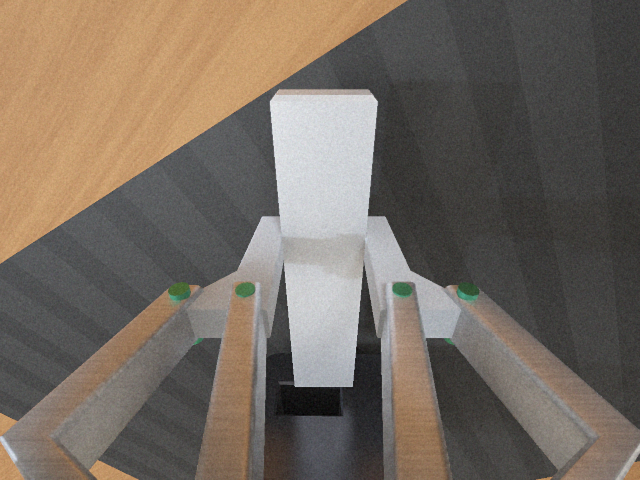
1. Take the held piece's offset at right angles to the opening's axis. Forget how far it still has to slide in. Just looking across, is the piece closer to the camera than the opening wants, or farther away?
farther away
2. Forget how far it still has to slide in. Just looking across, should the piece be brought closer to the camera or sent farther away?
closer
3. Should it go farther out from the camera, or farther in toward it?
Farther in toward the camera, 3.9 mm.
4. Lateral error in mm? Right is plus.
6.9 mm
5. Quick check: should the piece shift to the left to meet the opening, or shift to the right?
It should shift to the left.
